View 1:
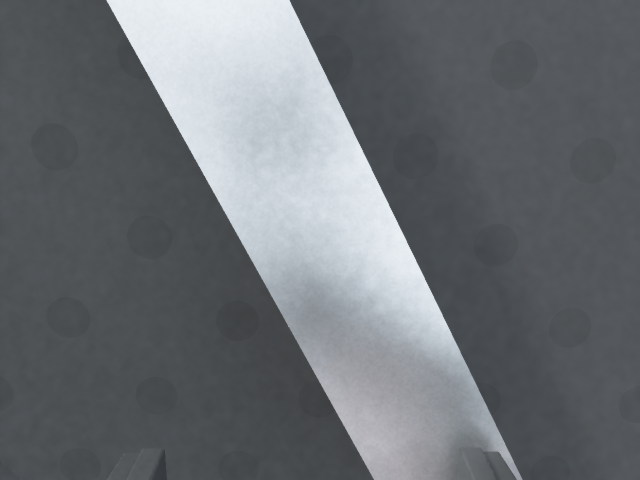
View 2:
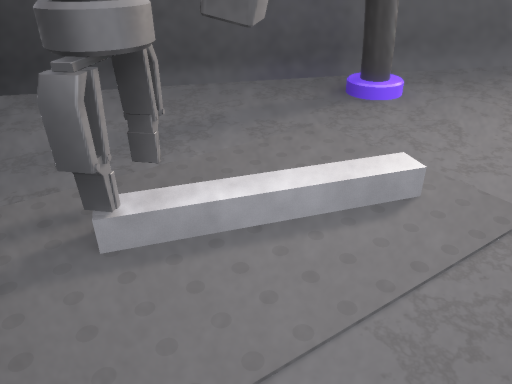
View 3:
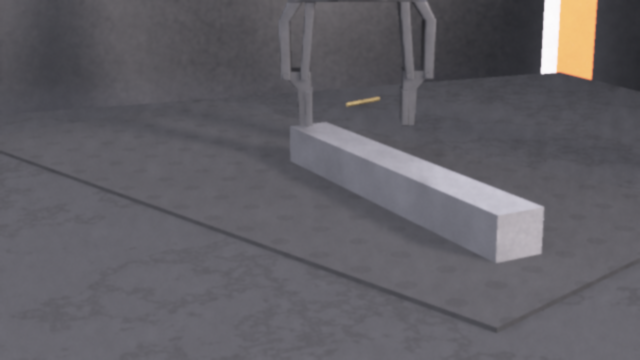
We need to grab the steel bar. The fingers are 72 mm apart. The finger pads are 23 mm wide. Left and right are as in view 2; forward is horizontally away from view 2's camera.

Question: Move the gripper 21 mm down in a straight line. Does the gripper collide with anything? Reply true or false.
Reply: true
